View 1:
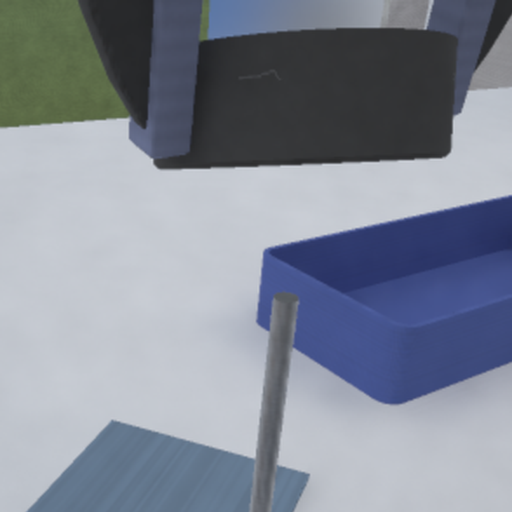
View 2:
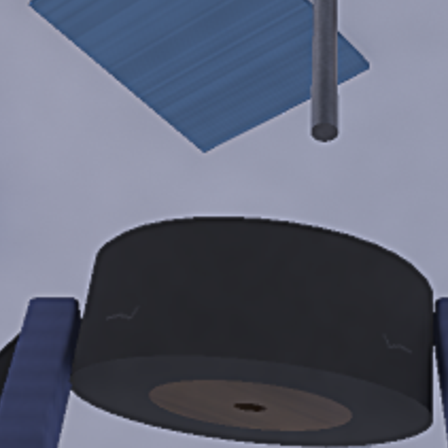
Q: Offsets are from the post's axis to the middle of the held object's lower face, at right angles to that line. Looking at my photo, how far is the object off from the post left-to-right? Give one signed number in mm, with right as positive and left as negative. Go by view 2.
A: -7.7 mm
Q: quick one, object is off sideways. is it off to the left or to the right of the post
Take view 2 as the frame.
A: to the left
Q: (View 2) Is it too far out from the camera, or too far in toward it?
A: Too far out from the camera, 10.9 mm.
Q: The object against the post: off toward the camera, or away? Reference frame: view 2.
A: away
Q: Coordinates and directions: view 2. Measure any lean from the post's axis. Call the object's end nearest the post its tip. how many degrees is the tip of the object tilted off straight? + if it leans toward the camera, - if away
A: +16°
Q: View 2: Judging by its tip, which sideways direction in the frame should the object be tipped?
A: Left
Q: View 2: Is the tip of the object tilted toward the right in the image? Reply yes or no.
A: yes
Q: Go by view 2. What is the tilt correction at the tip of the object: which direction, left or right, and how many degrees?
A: Left, 3°
